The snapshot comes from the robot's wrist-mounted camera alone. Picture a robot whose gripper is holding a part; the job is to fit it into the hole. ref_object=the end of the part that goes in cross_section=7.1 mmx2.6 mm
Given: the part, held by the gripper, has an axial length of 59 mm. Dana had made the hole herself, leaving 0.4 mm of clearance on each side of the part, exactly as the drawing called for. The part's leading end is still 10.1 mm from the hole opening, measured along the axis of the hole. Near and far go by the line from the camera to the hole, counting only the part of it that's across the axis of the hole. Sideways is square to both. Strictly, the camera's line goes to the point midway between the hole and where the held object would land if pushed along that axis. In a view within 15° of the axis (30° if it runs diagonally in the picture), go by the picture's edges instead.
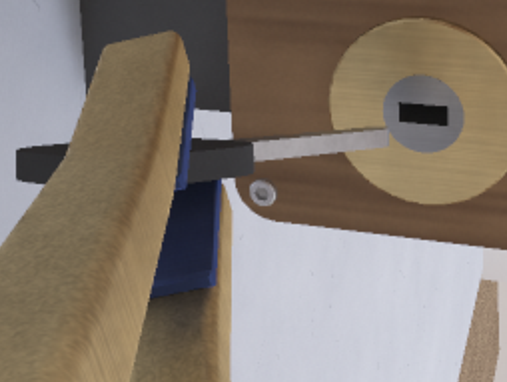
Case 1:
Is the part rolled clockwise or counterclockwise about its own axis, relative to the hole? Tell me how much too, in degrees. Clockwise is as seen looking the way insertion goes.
Counterclockwise, 10 degrees

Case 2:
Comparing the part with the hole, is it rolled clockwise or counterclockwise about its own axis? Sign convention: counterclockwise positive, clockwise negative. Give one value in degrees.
10

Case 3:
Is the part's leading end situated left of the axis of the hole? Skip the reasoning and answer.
Yes

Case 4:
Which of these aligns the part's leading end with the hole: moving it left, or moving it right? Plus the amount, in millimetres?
Right, 4 mm

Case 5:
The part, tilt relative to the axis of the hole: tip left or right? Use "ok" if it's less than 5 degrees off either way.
Right

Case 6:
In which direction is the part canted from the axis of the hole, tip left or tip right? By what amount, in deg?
Right, 33 degrees

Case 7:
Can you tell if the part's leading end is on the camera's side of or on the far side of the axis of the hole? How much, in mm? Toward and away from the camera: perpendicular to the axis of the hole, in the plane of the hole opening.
Far side, 2 mm
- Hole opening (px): (423,114)
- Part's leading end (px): (383,135)
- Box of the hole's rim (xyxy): [398, 102, 447, 126]
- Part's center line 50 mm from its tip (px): (111,163)
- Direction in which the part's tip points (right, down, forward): [0.75, 0.05, 0.66]
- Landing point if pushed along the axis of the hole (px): (398,111)
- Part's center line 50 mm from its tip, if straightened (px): (283,303)
